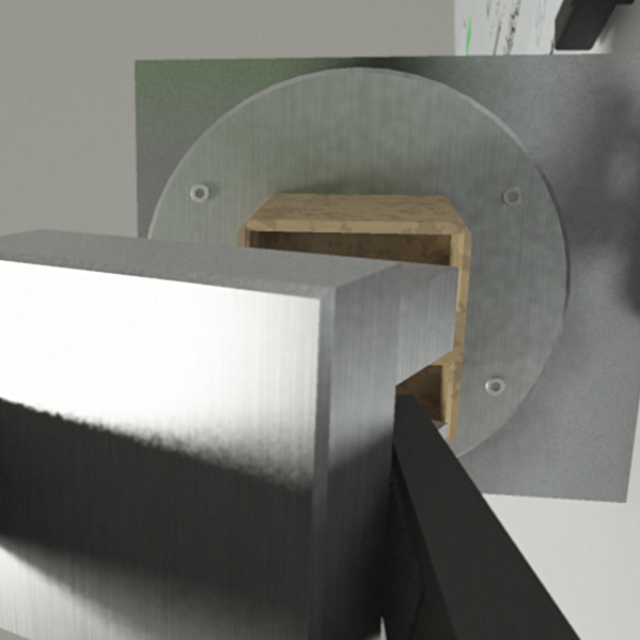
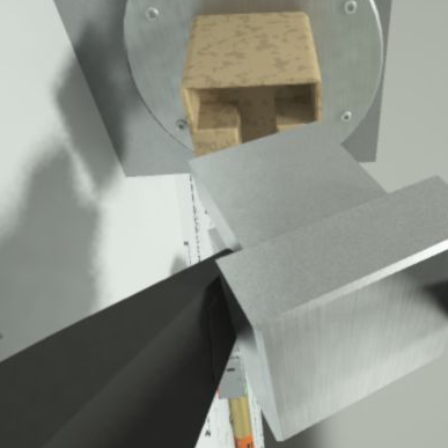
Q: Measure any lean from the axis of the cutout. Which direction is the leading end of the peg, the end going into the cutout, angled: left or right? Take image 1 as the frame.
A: right
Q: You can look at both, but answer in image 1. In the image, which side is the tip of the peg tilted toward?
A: Right
